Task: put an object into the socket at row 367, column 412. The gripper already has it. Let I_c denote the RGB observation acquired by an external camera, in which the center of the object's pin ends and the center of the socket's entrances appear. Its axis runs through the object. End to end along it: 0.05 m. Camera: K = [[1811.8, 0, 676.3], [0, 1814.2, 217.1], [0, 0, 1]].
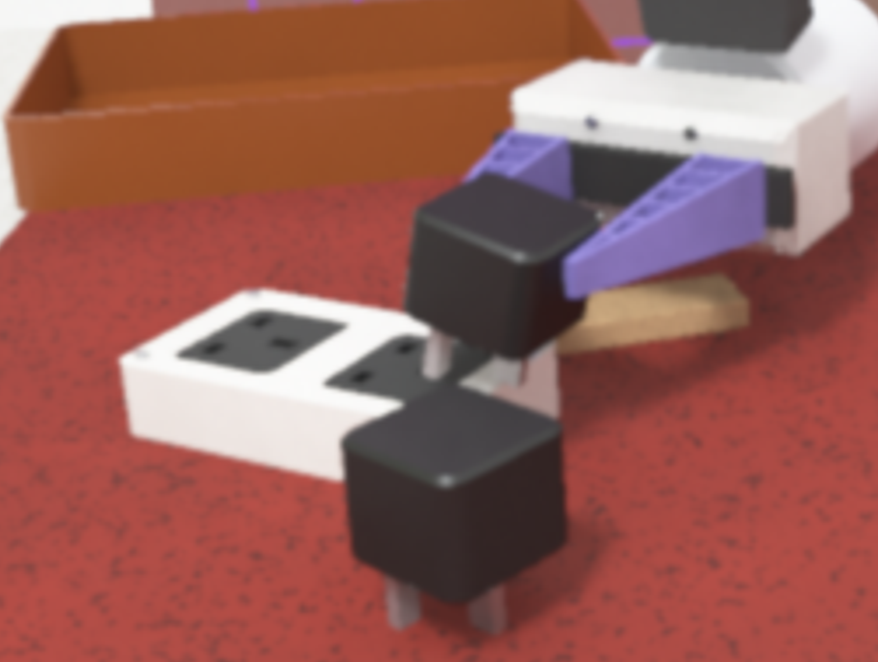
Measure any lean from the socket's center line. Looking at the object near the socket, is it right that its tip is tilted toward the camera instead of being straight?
No

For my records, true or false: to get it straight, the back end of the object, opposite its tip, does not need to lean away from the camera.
False

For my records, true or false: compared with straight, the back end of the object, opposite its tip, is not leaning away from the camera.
True

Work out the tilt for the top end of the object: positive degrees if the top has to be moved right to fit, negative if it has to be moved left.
-11°

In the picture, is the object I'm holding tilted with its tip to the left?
Yes

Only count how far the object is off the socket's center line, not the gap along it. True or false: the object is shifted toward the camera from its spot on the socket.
True

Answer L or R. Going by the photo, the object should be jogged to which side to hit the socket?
L
